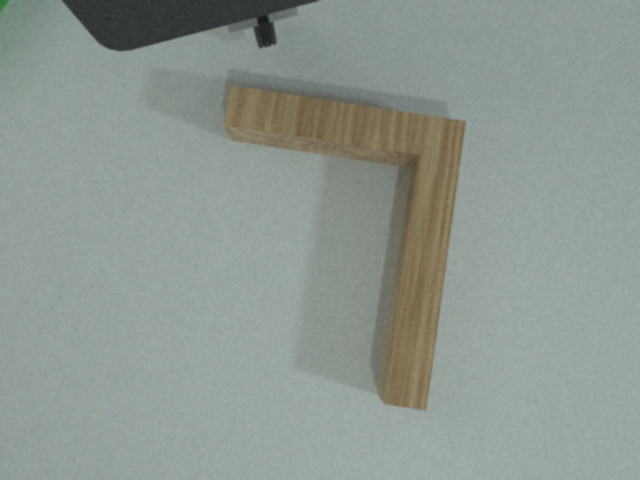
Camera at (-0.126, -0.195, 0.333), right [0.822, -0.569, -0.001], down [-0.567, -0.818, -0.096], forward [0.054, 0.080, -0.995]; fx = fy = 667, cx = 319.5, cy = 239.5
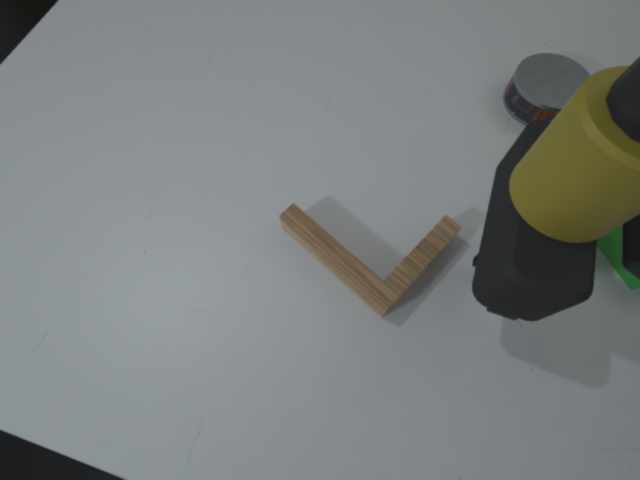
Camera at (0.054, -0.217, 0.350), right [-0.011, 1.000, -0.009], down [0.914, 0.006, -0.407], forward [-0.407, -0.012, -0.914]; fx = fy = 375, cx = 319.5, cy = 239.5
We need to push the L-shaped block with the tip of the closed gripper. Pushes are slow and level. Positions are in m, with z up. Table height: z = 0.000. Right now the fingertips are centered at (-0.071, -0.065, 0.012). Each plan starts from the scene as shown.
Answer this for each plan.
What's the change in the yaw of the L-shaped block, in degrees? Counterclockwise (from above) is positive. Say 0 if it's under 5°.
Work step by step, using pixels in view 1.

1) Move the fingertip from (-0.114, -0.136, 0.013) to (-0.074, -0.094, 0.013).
Center of mass: (380, 206)
Path: (270, 190) to (289, 75)
Looking along the push, its line passes 0.054 m left of the center of mass.
Pushing on the left turns it clockwise.
Answer: -26

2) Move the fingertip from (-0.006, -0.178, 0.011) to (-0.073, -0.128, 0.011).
Center of mass: (380, 206)
Path: (500, 137) to (330, 130)
Looking along the push, its line passes 0.038 m right of the center of mass.
Pushing on the right turns it counterclockwise.
Answer: 37
